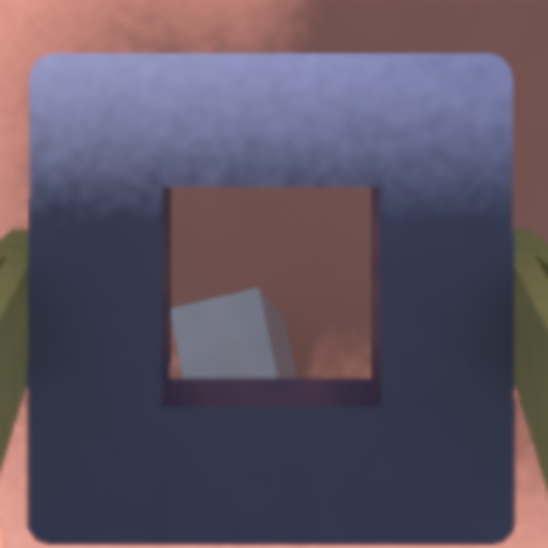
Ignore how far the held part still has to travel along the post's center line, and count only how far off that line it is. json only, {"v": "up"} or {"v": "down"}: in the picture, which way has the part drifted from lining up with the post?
{"v": "down"}
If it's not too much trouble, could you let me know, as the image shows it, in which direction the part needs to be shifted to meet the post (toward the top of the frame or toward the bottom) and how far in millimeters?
Toward the top of the frame, 1.3 mm
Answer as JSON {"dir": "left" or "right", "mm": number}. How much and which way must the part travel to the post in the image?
{"dir": "left", "mm": 11.0}
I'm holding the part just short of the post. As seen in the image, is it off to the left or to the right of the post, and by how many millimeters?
To the right, 11.0 mm
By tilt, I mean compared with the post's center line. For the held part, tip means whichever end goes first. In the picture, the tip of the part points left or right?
left
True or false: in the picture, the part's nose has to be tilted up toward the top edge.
False
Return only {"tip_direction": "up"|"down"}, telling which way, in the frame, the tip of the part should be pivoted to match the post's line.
{"tip_direction": "down"}
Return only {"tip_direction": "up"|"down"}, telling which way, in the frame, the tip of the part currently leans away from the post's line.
{"tip_direction": "up"}
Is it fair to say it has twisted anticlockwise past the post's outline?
No
